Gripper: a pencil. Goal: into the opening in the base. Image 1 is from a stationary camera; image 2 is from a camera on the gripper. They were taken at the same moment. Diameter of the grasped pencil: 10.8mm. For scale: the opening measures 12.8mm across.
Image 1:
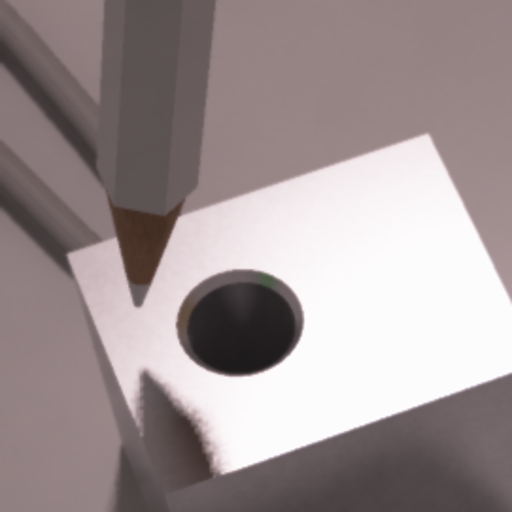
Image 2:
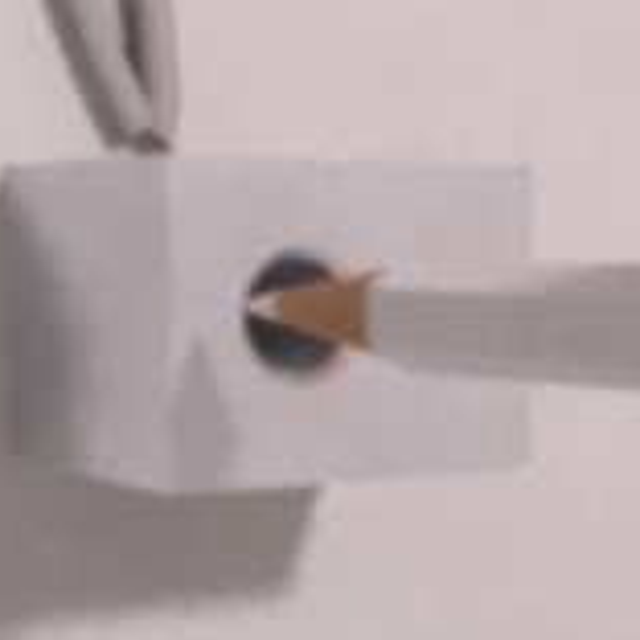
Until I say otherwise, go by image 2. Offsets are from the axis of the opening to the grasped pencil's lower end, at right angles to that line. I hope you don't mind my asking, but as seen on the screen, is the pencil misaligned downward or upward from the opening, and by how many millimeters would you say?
Upward, 0.7 mm

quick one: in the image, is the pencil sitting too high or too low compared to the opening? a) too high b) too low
a

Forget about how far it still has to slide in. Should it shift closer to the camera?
No

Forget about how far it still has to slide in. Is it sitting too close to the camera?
Yes

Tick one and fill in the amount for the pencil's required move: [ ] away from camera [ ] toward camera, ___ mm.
Away from camera, 11.0 mm

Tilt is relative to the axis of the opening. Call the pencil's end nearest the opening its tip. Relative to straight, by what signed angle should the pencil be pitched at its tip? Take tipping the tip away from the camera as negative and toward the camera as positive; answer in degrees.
-10.6°

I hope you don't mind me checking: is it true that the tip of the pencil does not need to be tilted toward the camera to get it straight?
Yes

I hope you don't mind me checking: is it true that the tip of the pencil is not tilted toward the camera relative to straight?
No
